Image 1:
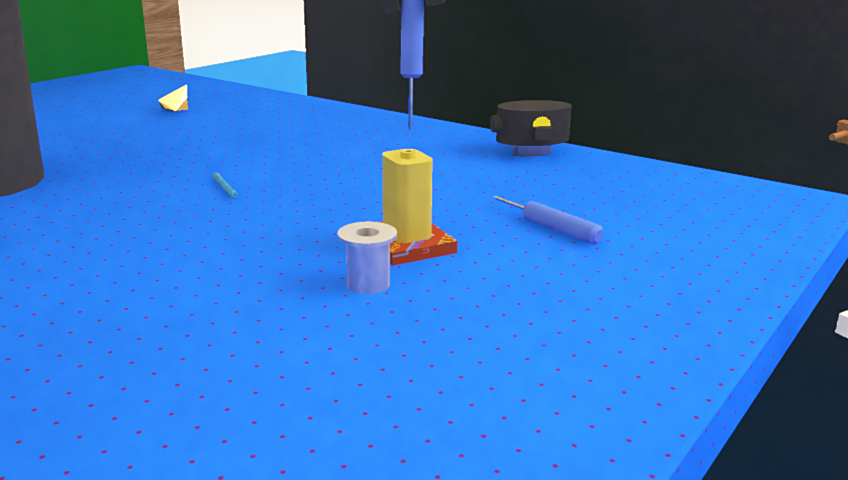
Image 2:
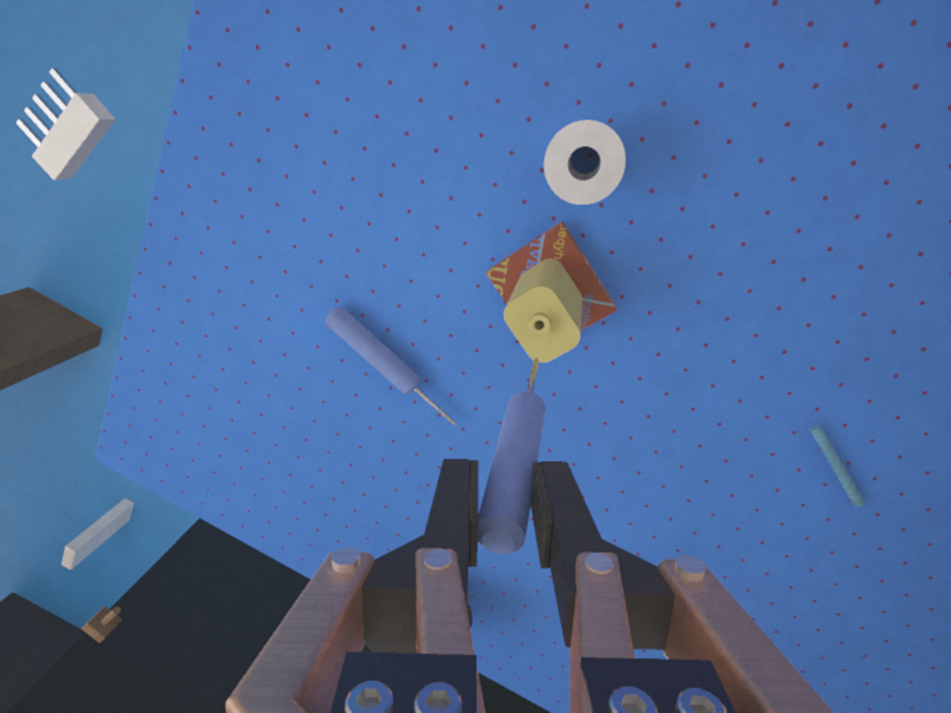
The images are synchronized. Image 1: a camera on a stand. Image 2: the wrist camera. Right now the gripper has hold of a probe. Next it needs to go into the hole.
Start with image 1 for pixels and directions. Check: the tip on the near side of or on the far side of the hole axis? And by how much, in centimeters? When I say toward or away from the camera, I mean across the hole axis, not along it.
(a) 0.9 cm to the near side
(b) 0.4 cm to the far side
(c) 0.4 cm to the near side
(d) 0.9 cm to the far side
d

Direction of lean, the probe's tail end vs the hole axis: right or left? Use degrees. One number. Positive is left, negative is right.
-1

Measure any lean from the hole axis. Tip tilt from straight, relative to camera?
6° toward the camera.

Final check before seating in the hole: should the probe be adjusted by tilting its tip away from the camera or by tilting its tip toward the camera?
It should be adjusted by tilting its tip 6° away from the camera.
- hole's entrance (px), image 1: (407, 151)
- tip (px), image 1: (410, 132)
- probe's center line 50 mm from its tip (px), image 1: (412, 30)
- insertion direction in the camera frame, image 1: [-0.01, 0.93, 0.38]
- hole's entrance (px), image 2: (539, 325)
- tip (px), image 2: (536, 357)
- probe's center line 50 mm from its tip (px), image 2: (516, 452)
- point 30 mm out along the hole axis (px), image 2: (529, 360)
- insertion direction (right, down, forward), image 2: [0.20, -0.39, 0.90]
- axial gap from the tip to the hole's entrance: 0.8 cm
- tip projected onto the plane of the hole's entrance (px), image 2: (539, 349)
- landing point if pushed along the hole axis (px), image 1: (410, 146)
